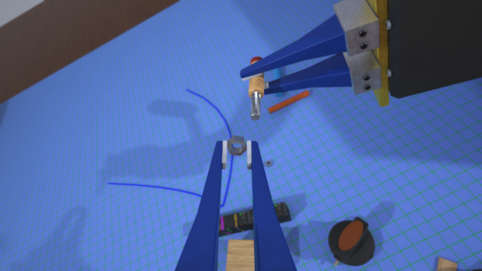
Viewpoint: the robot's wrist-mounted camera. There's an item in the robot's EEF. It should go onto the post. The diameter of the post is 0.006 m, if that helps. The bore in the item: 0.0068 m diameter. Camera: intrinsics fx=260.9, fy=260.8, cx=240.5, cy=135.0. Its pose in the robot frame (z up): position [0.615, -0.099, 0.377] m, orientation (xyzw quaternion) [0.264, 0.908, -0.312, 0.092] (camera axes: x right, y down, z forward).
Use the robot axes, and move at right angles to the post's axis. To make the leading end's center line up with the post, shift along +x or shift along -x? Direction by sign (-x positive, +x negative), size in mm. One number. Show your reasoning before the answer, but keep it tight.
Move right ≈ 9.9 mm, along [-0.81, 0.48, -0.35]
Move farther from the camera ≈ 4.9 mm, along [0.36, -0.06, -0.93]
x: 9.9 × -0.81 + 4.9 × 0.36 = -6.3 mm
Answer: 6.3
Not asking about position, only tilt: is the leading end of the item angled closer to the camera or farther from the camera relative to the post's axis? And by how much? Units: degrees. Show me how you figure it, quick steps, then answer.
Leading end at (236, 142)
10 mm back along its center line: (236, 153)
If it were straight, that would be at (235, 157)
The difference has a component of 3.2 px closer to the camera
At about 1.1 px/mm, that's 3.2 / 1.1 = 2.9 mm
Its tail end leans asin(2.9 / 10) = 17° that way, so its leading end points farther from the camera
Answer: 17 deg farther
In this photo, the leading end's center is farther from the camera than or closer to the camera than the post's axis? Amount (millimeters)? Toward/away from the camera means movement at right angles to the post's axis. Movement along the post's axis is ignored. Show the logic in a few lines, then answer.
Leading end at (236, 142), post at (255, 117)
Gap along the axis ≈ 25.0 mm
Pushed straight on, it lands at (239, 110)
Its miss has a component of 5.5 px closer to the camera
Scale that way ≈ 1.13 px/mm
Offset = 5.5 / 1.13 = 4.9 mm
Answer: 4.9 mm closer
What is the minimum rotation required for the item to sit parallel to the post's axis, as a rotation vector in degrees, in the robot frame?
[-13, 8, -9]
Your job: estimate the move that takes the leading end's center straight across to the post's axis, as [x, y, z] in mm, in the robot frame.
[-6.2, 4.4, -8.0]
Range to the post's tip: 16.5 cm
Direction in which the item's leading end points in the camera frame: [-0.01, -0.55, 0.84]
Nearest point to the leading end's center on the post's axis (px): (254, 149)
